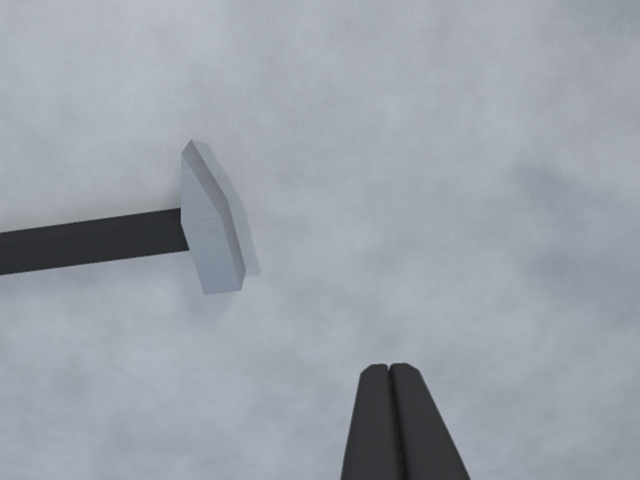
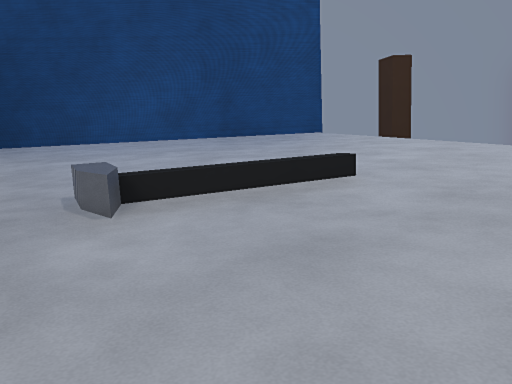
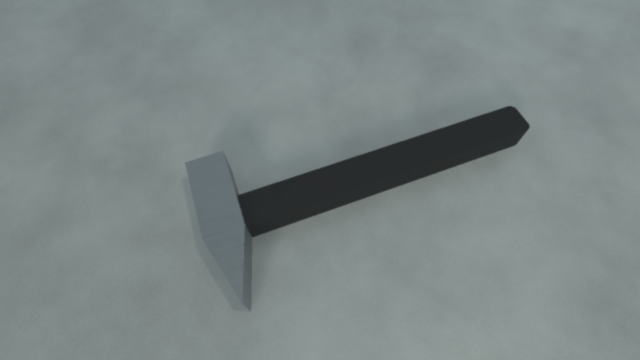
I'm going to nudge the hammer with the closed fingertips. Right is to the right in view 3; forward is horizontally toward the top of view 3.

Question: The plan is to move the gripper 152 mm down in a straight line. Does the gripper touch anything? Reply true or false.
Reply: false
